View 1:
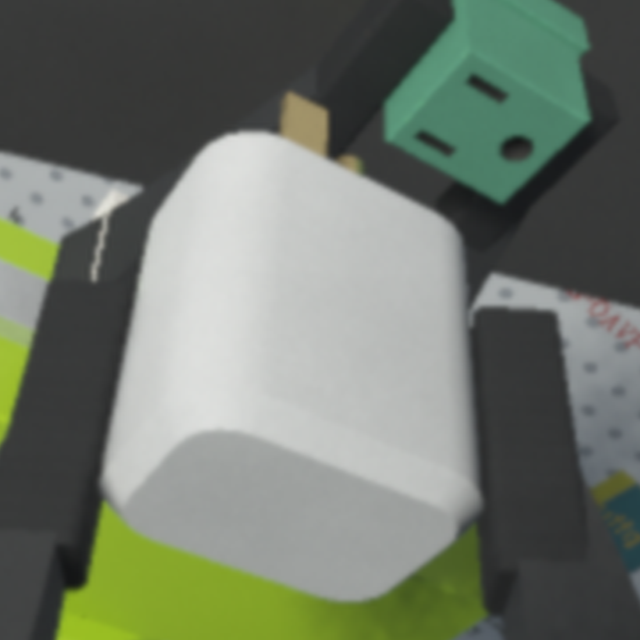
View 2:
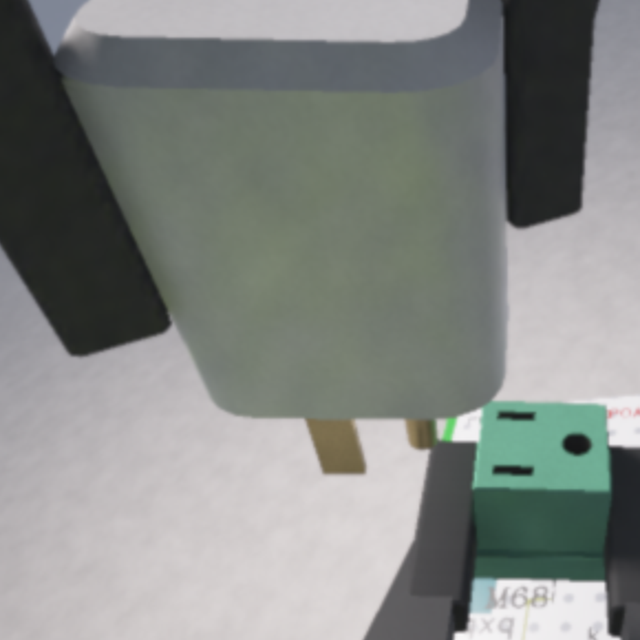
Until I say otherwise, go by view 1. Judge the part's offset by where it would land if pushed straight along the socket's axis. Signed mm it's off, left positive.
26 mm
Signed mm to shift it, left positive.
-26 mm
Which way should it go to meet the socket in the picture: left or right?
Right
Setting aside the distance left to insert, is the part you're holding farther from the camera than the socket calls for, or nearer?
Nearer
